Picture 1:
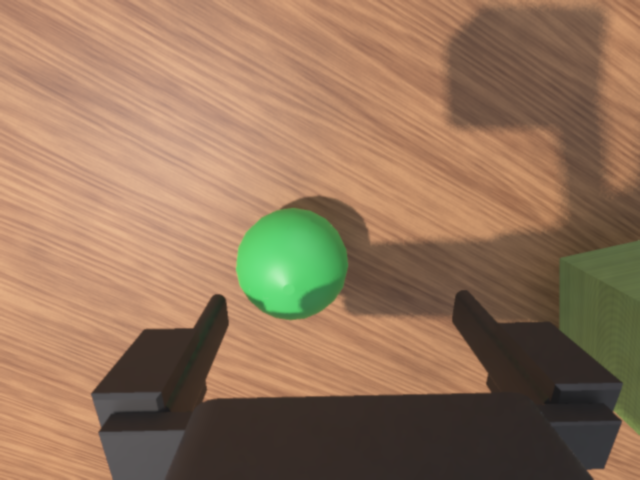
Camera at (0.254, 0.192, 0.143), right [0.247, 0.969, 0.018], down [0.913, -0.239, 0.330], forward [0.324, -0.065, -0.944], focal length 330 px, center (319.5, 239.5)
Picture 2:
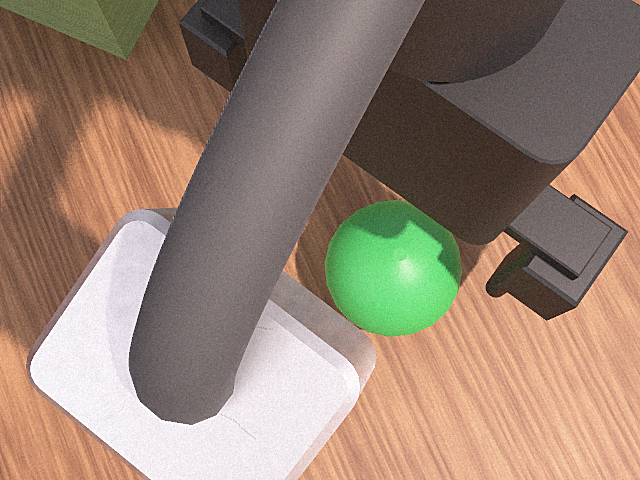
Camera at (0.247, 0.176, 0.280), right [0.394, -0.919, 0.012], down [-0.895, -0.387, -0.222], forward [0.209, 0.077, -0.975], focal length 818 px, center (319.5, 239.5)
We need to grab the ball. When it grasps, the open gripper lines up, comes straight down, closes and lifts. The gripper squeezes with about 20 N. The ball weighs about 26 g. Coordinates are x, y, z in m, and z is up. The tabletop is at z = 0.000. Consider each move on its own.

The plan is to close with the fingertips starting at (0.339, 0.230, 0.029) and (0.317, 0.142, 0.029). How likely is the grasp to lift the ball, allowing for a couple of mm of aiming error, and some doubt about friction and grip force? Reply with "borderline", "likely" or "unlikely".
unlikely

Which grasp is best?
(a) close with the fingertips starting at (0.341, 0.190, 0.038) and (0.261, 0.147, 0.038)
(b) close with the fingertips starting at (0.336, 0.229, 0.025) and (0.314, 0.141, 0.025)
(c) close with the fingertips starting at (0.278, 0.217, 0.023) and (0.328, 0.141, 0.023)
(c)

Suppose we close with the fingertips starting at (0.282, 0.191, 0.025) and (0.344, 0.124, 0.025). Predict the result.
It's held firmly, and lifts cleanly.

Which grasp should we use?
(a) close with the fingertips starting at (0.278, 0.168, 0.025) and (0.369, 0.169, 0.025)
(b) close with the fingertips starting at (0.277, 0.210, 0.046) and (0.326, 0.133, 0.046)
(a)
